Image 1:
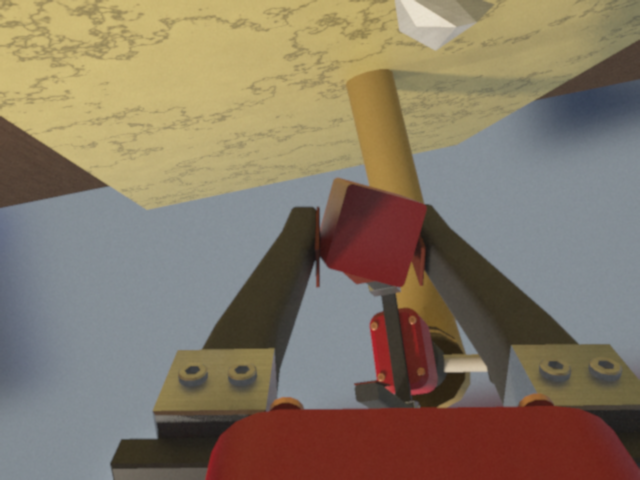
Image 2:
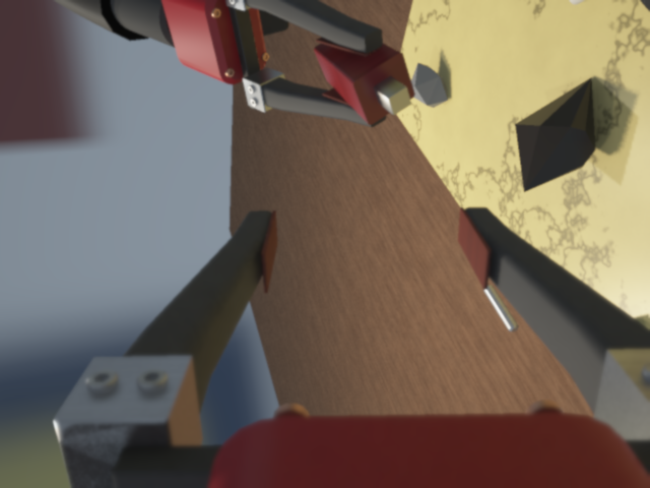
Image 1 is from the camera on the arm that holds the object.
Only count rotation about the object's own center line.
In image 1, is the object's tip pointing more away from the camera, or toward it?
away
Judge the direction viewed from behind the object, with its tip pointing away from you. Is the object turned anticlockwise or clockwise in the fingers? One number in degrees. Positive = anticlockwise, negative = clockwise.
-16
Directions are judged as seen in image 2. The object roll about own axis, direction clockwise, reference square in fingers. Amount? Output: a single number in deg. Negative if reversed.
-16
